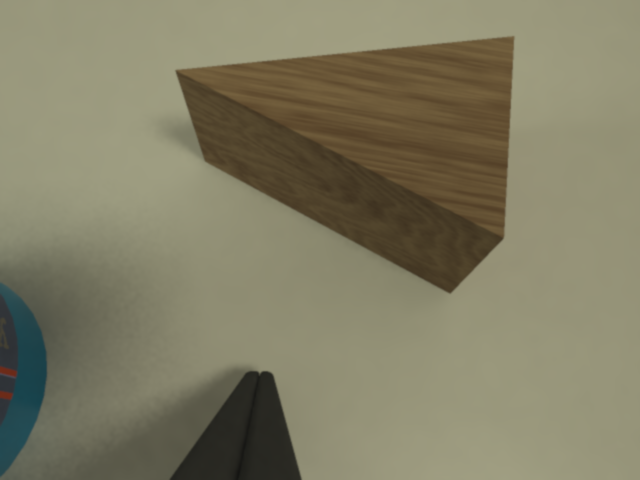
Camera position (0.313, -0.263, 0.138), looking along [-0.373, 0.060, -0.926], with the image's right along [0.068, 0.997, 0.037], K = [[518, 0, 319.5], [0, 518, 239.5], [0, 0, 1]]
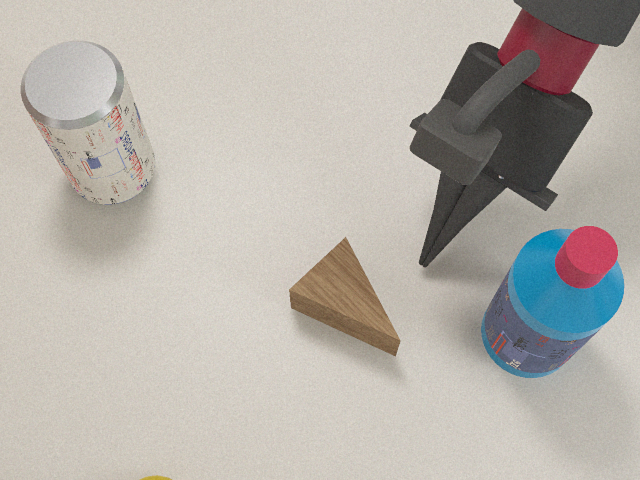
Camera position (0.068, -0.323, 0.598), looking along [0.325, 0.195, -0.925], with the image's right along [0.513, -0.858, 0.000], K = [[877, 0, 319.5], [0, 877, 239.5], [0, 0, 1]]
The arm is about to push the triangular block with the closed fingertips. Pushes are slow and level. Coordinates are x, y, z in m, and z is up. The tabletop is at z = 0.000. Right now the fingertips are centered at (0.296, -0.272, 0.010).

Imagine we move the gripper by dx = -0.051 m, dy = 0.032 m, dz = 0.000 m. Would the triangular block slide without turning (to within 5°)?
Yes

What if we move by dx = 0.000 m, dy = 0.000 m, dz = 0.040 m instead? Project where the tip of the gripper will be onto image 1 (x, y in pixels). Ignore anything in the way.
(243, 346)

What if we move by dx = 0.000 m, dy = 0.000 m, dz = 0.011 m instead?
(256, 371)

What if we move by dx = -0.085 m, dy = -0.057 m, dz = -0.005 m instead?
(65, 105)

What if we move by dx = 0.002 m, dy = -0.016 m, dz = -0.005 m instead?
(196, 391)

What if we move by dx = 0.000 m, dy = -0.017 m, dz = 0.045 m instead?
(133, 347)
